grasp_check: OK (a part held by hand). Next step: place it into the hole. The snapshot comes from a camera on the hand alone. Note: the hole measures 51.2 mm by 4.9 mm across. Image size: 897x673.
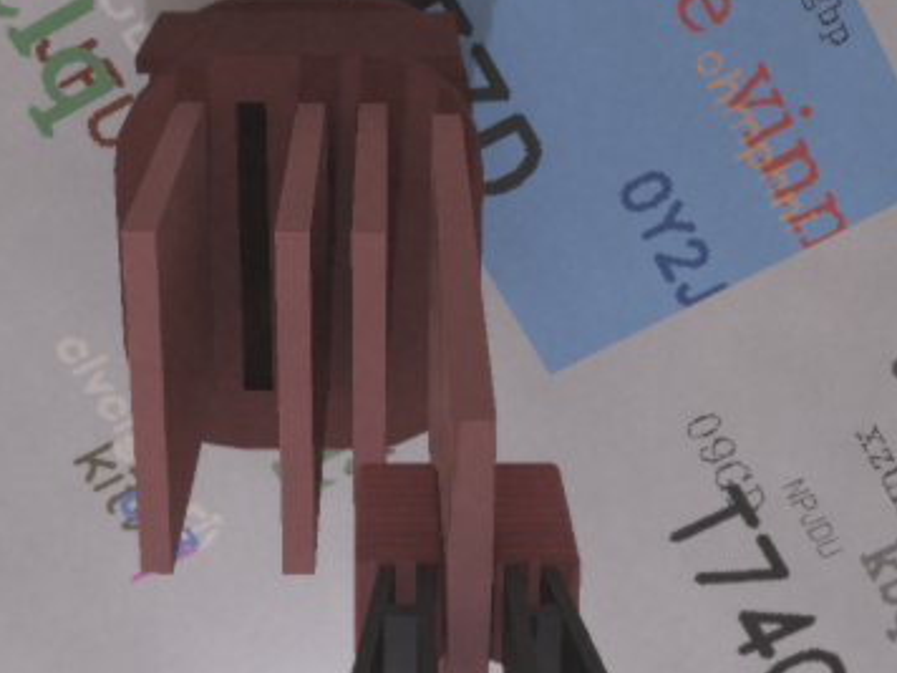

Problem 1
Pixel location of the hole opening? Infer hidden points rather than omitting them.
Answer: (254, 251)

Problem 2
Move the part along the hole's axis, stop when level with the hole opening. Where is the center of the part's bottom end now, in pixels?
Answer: (440, 234)

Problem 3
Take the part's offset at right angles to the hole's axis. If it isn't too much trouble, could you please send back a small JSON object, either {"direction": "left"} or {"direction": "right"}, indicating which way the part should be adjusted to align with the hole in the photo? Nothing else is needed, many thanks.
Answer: {"direction": "left"}

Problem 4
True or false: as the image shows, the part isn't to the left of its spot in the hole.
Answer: True

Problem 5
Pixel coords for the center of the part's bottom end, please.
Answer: (443, 268)

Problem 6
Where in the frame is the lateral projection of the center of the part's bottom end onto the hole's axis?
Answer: (247, 286)

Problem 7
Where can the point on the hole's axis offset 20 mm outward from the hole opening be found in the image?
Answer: (241, 313)

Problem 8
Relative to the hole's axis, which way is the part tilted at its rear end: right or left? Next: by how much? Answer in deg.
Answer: left, 0.5°

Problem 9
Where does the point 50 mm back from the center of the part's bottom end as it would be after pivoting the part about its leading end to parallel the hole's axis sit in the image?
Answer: (462, 470)

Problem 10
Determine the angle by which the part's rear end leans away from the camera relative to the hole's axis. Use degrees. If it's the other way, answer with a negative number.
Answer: 1.4

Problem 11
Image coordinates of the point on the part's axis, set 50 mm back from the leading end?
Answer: (457, 479)

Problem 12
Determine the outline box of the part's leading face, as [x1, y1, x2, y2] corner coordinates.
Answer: [427, 114, 460, 412]

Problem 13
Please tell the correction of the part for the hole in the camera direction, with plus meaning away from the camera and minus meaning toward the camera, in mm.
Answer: +5 mm

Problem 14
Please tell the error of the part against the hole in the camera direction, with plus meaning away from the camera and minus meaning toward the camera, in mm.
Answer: -5 mm
